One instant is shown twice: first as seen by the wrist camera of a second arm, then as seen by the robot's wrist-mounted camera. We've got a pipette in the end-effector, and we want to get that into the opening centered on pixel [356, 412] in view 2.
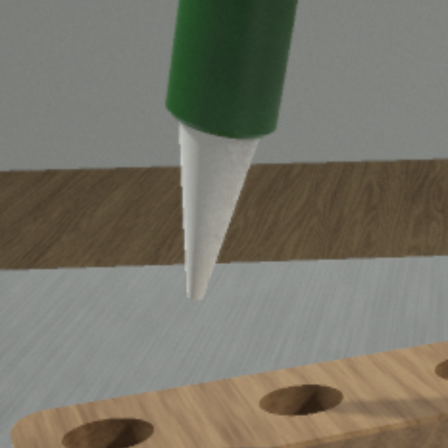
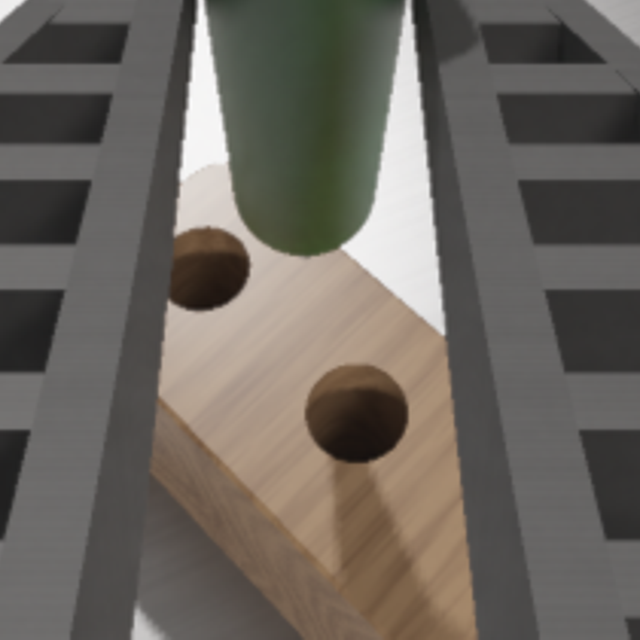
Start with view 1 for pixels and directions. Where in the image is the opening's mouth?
[301, 399]
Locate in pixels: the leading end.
[195, 296]
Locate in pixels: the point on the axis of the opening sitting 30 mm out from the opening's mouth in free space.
[280, 211]
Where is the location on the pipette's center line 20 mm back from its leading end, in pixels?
[213, 169]
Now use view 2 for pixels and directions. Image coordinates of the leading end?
[304, 251]
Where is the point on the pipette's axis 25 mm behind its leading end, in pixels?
[304, 192]
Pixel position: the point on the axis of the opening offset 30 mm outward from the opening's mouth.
[352, 293]
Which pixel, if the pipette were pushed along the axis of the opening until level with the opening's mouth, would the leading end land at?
[310, 320]
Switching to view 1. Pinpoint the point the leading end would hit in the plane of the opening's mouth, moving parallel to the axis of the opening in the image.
[210, 404]
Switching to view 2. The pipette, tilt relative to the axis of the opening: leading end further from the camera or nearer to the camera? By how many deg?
16° further
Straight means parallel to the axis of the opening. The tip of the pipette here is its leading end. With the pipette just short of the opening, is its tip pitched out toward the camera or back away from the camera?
Back away from the camera
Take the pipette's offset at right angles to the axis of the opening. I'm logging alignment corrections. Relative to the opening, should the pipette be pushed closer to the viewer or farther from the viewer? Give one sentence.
It should be pushed closer to the viewer.
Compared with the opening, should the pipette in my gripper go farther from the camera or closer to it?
It should go closer to the camera.
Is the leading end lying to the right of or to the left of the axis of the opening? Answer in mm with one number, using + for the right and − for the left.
-5.2
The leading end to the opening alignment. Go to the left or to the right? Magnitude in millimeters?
5.2 mm right
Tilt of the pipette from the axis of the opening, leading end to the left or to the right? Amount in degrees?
2° left
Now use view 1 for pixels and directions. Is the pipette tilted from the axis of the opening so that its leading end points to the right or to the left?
Left
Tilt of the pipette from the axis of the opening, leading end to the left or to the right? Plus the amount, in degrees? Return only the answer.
15° left
